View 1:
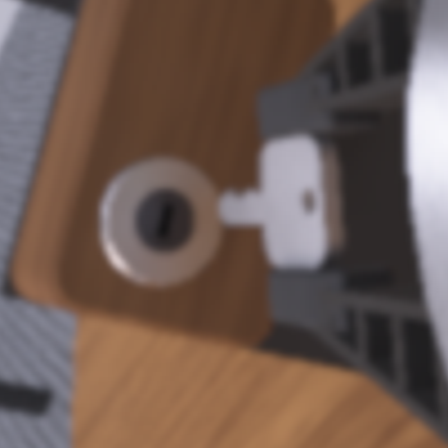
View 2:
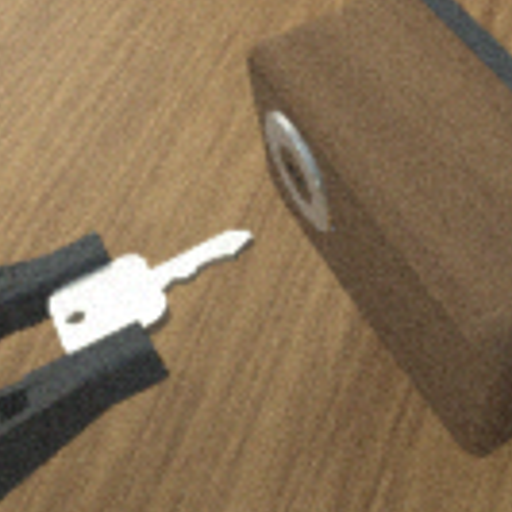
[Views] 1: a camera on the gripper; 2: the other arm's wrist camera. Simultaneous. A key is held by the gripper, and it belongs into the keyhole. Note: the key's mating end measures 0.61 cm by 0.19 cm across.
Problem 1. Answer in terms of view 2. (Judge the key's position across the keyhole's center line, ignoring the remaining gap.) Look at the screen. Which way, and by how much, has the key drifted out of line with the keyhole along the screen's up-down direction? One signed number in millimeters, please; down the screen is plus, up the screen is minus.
+6 mm
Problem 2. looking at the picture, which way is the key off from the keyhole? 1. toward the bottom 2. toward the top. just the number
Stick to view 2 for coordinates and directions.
1
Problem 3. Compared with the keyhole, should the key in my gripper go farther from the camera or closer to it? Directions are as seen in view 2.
It should go closer to the camera.
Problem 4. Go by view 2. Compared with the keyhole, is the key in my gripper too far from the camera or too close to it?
It's too far from the camera.
